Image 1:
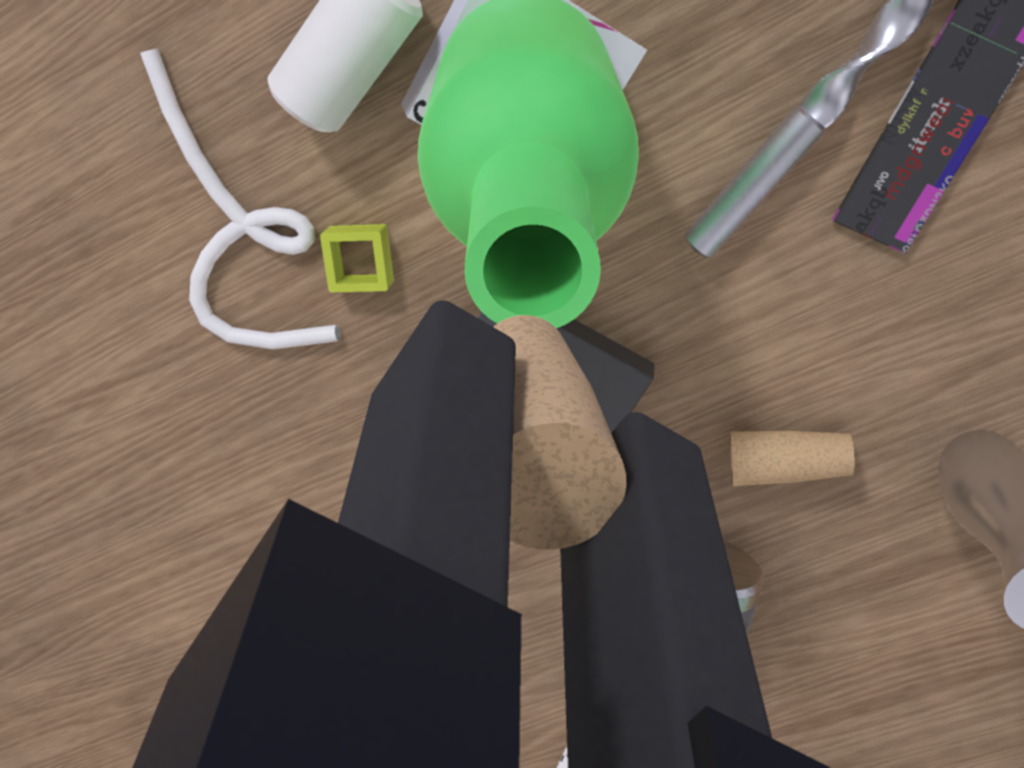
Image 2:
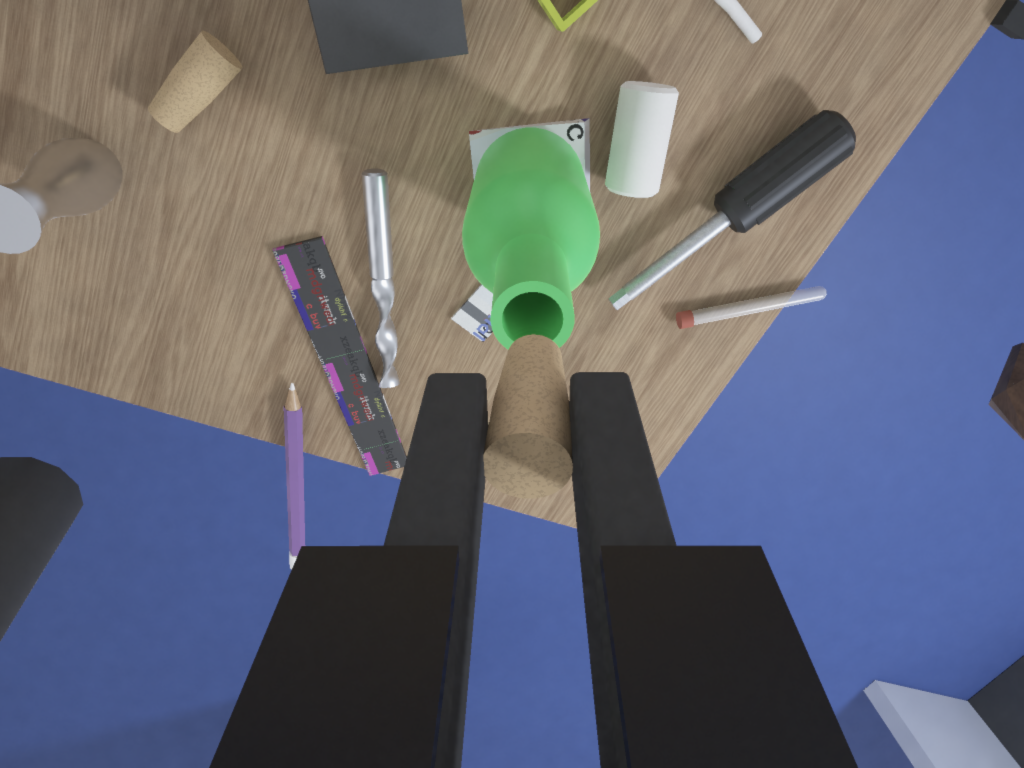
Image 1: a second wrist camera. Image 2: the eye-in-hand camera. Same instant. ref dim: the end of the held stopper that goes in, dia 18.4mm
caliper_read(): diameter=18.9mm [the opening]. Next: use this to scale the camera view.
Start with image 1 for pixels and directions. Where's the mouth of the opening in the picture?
(532, 271)
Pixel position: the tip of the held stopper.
(522, 355)
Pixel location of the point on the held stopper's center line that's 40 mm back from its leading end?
(551, 483)
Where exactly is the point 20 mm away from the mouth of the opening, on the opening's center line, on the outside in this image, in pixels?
(534, 316)
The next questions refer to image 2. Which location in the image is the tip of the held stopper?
(534, 357)
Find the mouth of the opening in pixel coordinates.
(532, 320)
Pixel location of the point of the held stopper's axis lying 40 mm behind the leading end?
(527, 463)
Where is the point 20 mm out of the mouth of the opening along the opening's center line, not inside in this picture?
(533, 352)
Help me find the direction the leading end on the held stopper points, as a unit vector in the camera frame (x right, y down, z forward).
[0.07, -0.60, 0.80]
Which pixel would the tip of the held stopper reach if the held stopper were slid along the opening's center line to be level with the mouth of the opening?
(533, 309)
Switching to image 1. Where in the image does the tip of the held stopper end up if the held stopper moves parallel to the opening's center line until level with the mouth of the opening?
(521, 284)
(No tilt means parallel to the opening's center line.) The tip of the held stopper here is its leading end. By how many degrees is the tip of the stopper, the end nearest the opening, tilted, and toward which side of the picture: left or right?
5° to the left
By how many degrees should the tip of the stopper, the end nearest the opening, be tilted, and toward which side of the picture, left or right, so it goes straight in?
5° to the right
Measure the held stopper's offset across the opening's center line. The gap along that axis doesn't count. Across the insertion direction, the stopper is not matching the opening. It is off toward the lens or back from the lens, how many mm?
Back from the lens, 2.7 mm.
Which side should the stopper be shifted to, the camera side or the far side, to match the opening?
The camera side, 2.7 mm.
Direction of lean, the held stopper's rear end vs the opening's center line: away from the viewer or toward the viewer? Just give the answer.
toward
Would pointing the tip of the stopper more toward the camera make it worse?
No
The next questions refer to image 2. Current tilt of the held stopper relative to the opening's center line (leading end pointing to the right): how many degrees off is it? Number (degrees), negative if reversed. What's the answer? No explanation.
3
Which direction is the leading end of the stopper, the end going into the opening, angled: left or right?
right
